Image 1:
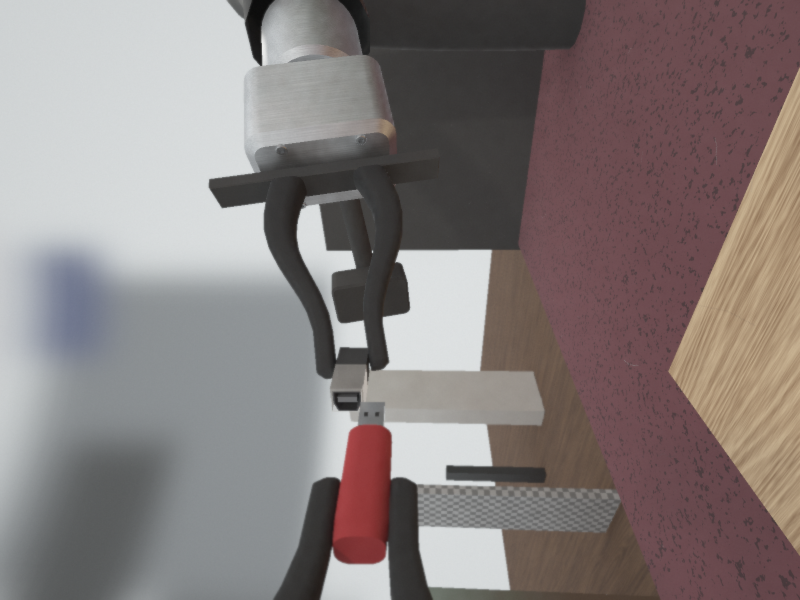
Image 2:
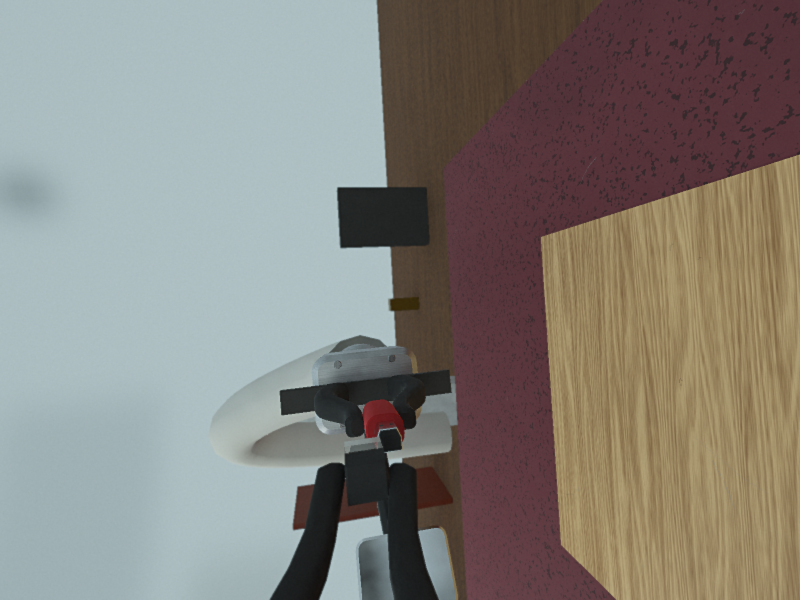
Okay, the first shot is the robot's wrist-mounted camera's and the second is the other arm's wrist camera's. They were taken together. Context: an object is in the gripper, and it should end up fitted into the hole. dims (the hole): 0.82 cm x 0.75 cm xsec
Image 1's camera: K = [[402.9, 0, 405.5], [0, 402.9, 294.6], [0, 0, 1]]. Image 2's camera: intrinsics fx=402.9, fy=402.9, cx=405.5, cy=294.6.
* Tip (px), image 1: x=373, y=409
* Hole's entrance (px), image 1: x=347, y=401
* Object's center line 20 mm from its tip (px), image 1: x=368, y=459
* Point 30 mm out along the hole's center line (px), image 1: x=332, y=480
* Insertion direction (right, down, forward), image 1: [0.00, -0.47, 0.88]
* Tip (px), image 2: x=389, y=440
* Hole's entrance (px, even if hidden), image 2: x=363, y=455
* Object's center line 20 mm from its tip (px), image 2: x=383, y=426
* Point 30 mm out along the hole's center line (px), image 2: x=360, y=433
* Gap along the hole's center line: 0.6 mm
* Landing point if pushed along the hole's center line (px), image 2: x=389, y=440
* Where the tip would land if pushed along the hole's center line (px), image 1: x=373, y=408

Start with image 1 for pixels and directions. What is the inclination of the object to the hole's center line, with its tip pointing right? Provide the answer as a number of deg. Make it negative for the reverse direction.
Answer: 0

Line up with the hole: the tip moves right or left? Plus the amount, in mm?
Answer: 9.0 mm left

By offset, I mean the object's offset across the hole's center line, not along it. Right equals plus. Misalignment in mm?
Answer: 9.0 mm

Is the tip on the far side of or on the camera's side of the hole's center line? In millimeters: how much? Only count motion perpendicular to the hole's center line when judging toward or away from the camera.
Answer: 1.9 mm to the far side

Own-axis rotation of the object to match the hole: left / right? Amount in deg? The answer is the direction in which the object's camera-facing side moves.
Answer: 0°
